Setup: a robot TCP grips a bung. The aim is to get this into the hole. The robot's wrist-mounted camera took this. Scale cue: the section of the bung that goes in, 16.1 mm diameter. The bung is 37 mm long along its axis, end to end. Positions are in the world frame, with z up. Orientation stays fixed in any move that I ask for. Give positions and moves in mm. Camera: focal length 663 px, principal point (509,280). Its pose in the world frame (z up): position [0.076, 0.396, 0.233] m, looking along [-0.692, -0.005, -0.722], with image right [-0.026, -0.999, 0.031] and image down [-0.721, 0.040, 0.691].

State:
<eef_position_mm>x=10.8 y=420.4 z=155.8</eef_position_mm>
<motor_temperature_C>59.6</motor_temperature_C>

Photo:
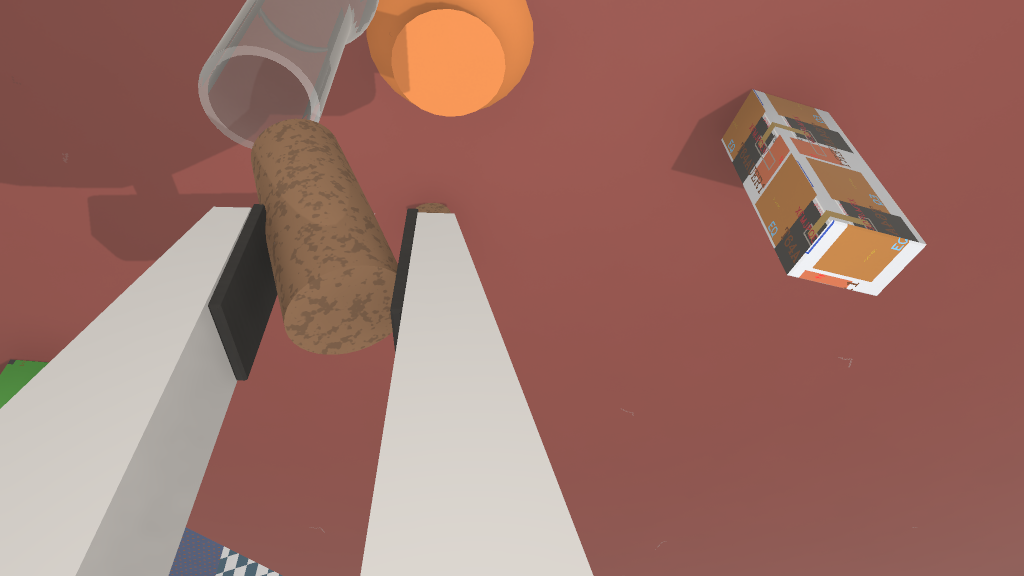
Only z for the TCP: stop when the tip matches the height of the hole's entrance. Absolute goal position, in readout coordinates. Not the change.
x=10.8 y=420.4 z=151.1
